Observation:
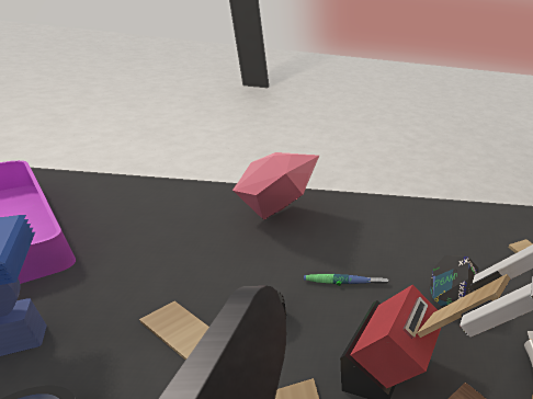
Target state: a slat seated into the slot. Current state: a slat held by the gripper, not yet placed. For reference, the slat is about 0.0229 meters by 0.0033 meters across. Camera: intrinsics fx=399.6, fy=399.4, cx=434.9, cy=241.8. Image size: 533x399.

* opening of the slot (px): (417, 316)
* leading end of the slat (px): (427, 324)
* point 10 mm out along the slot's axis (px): (429, 309)
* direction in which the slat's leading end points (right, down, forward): [-0.71, 0.47, 0.52]
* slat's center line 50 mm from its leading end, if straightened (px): (496, 289)
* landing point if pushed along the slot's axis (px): (426, 325)
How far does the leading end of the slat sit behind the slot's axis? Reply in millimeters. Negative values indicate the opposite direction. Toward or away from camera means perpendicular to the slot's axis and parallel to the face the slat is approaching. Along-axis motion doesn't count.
4.2
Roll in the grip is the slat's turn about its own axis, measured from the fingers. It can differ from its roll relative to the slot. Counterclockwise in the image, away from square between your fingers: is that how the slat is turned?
No
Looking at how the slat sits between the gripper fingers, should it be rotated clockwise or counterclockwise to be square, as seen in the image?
Counterclockwise
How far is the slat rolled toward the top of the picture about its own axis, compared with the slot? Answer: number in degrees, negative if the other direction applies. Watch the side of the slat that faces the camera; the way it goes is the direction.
13.7
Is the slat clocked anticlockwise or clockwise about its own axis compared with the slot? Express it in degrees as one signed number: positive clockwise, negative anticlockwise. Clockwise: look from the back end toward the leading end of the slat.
13.7
